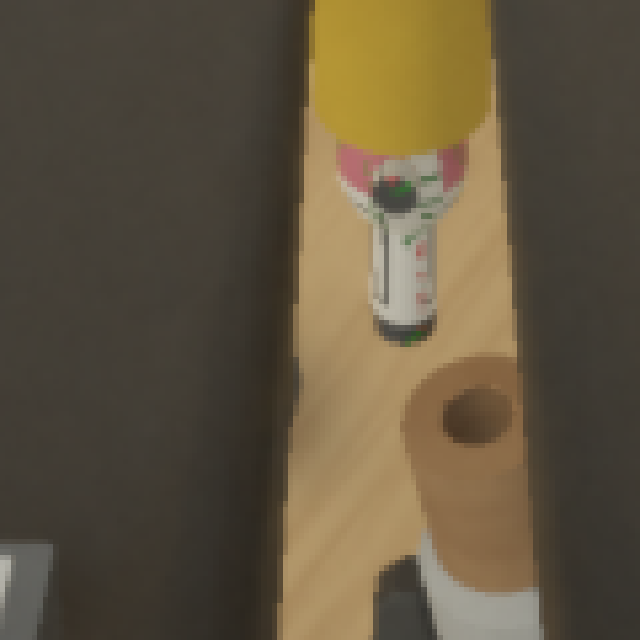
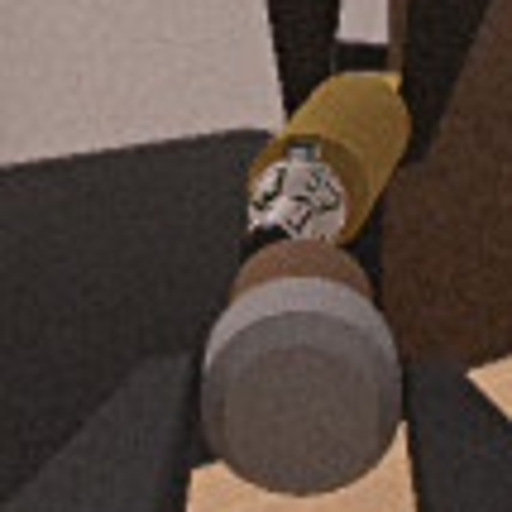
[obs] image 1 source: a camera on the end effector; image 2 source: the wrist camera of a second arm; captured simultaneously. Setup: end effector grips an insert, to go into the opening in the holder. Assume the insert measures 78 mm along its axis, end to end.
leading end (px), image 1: (405, 321)
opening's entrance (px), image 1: (477, 414)
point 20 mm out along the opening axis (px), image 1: (427, 221)
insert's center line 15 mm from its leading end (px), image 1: (402, 169)
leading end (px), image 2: (264, 254)
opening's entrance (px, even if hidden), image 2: (301, 305)
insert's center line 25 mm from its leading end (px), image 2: (313, 185)
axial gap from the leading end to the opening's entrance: 0.011 m
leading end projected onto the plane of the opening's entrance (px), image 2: (261, 294)
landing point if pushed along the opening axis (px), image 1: (433, 427)

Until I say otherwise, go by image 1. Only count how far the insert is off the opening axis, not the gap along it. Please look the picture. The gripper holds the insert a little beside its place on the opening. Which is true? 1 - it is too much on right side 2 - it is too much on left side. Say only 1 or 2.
2

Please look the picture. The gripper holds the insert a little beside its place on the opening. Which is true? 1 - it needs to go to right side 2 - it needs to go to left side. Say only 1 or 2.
1

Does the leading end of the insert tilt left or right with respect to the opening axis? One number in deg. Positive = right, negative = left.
-11

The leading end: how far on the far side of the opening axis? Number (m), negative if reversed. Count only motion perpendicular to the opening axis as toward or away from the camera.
0.000

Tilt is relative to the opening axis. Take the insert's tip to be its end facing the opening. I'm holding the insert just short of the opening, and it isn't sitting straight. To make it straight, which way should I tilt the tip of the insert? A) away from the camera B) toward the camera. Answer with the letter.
B

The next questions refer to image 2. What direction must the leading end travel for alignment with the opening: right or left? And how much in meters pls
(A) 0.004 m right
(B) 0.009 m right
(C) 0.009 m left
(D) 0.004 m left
A
